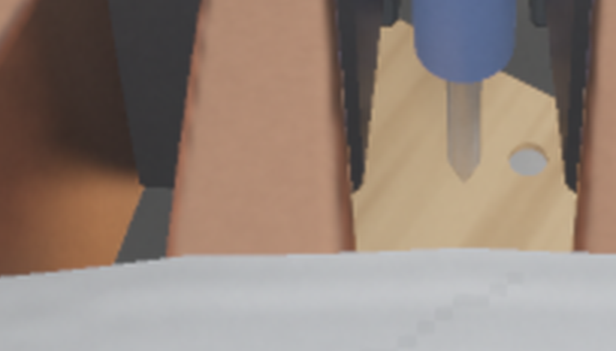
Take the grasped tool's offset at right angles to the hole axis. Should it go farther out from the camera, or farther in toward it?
Farther out from the camera, 7.1 mm.
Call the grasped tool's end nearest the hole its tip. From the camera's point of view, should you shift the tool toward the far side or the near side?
The far side
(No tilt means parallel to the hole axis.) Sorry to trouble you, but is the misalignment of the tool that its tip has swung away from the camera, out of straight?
No
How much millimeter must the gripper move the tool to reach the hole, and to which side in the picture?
8.8 mm to the right
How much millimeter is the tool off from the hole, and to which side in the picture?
8.8 mm to the left
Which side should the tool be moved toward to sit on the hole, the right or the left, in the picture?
right
